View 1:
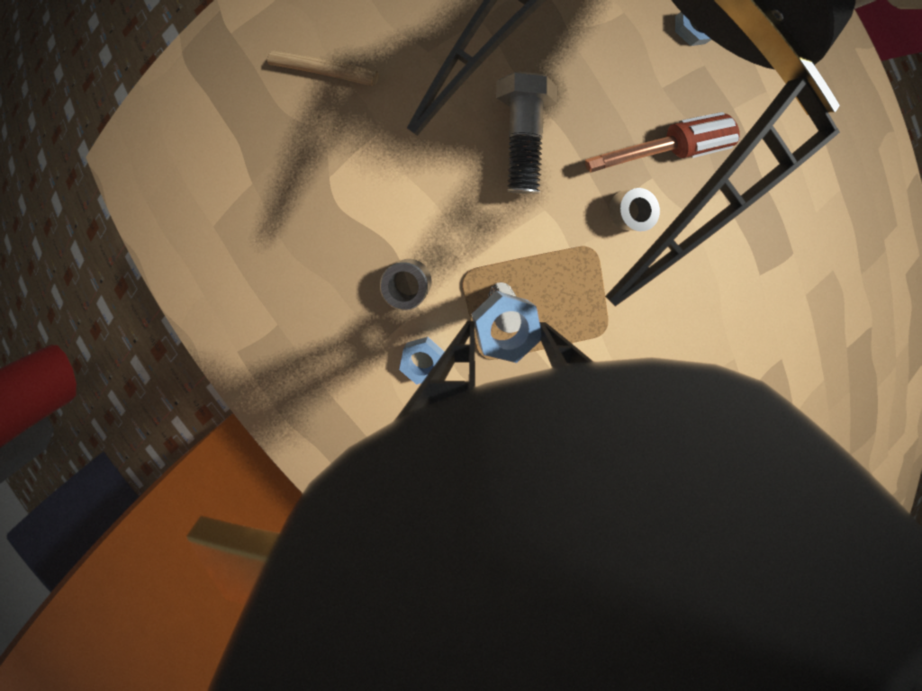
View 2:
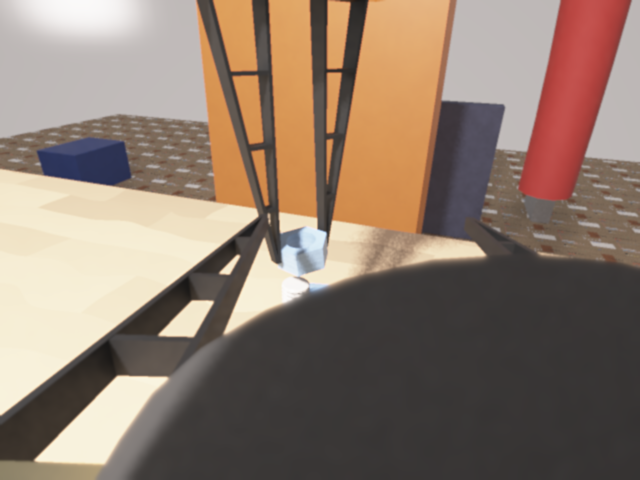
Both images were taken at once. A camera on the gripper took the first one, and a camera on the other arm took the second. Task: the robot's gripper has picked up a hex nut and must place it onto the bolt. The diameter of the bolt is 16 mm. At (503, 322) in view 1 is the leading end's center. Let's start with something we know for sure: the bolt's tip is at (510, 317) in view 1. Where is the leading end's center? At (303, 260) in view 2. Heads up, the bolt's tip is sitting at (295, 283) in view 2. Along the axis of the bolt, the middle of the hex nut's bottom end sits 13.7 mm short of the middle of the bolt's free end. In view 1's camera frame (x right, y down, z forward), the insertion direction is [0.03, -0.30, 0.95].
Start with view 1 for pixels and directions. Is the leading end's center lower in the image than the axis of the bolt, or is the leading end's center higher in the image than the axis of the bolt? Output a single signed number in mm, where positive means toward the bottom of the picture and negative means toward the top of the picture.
-1.1
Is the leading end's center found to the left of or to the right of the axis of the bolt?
left
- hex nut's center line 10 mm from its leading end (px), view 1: (508, 328)
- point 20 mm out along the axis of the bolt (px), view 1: (514, 328)
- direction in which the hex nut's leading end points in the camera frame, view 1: [-0.11, -0.30, 0.95]
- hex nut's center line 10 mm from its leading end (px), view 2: (301, 245)
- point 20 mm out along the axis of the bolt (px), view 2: (295, 252)
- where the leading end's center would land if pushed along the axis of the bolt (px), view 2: (303, 281)
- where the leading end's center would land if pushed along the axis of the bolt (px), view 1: (500, 315)
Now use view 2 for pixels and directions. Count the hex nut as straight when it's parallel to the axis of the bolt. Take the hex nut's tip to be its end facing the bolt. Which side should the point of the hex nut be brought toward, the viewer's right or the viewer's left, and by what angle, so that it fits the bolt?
The viewer's left, 7°
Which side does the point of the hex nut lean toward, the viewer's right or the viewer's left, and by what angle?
The viewer's right, 7°
